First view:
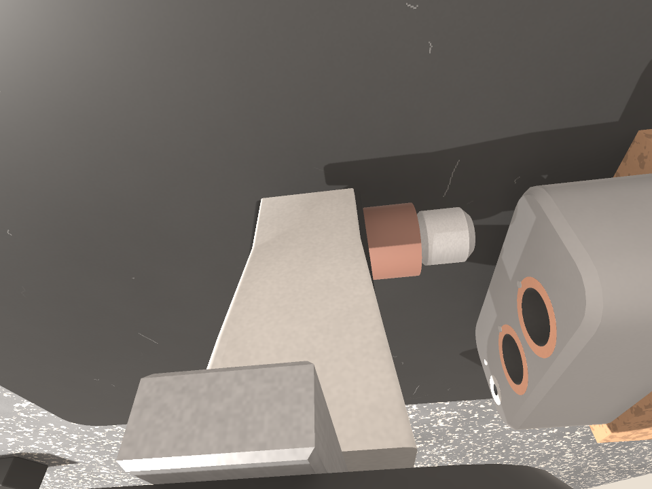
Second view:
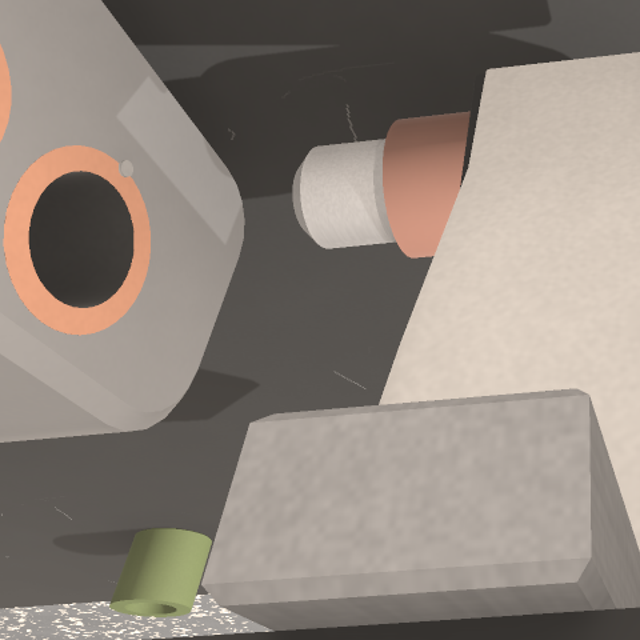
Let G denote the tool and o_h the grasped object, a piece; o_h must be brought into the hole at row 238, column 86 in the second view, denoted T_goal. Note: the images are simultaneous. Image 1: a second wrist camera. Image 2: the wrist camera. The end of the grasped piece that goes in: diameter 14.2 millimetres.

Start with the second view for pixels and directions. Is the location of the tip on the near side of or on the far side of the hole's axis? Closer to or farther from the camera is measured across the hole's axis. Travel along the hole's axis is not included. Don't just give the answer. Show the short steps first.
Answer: The second view: tip at (310, 198), hole at (86, 238)
The first view: tip at (468, 233), hole at (534, 316)
Let g be the gap along the axis, d the offset away from the second view's camera, and s the offset downward in the second view
s ≈ -2.0 mm
In the second view it looks 25.6 mm out along the axis: 0.78 g + 0.63 d + 0.01 s = 25.6
In the first view it looks -22.2 mm across the axis (down is positive): -0.94 d + 0.33 s = -22.2
Solving: g = 14.3 mm, d = 22.9 mm
Answer: far side
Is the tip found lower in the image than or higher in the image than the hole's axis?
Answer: higher
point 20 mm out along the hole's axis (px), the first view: (455, 323)
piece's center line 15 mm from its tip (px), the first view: (410, 239)
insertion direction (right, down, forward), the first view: [0.99, -0.10, -0.07]
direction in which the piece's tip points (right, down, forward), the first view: [0.99, -0.10, -0.07]
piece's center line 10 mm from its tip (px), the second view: (380, 191)
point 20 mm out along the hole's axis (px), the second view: (262, 220)
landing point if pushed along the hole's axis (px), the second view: (209, 209)
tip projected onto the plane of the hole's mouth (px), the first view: (526, 227)
